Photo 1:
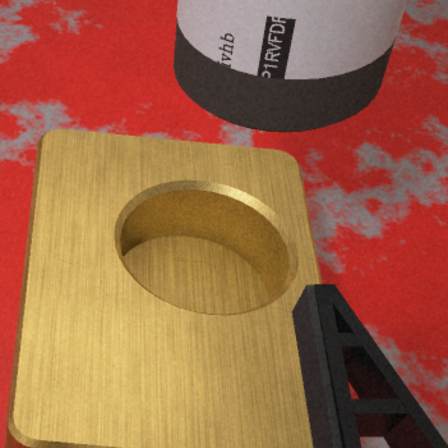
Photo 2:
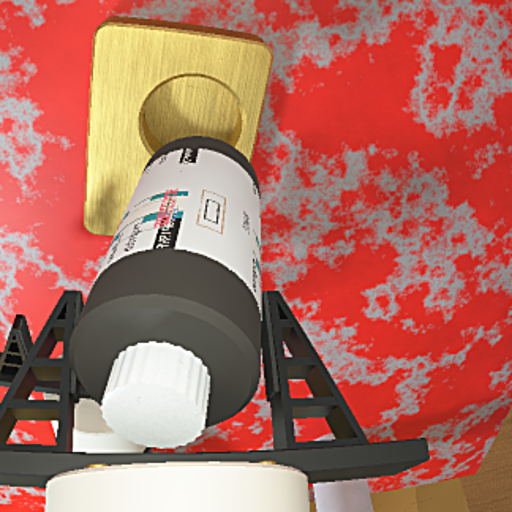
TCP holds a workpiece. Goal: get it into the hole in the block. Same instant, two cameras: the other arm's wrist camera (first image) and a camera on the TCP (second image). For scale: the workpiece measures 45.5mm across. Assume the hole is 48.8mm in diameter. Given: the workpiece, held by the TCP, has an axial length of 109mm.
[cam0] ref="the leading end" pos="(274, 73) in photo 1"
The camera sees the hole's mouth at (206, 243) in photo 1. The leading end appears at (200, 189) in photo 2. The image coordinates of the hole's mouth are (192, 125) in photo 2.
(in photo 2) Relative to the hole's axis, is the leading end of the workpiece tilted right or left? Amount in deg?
7 degrees right
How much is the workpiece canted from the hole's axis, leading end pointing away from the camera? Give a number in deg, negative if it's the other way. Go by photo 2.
1
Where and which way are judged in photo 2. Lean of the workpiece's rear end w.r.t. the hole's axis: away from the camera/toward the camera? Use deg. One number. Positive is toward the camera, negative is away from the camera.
1
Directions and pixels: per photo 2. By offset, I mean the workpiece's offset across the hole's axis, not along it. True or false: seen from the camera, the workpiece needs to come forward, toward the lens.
True
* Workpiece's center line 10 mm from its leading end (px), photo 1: (281, 33)
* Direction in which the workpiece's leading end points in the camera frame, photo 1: [0.06, 0.63, 0.78]
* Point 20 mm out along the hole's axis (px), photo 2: (193, 139)
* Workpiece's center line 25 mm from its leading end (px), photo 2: (193, 221)
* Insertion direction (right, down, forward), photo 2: [0.06, -0.65, 0.76]
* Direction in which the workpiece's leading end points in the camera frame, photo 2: [0.19, -0.64, 0.75]
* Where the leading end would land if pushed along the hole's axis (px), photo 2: (195, 134)
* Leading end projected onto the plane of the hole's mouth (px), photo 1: (214, 255)
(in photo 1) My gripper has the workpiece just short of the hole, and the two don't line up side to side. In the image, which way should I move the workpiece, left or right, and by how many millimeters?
Left, 3.4 mm
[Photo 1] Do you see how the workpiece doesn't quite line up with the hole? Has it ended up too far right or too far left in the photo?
It's ended up too far right.
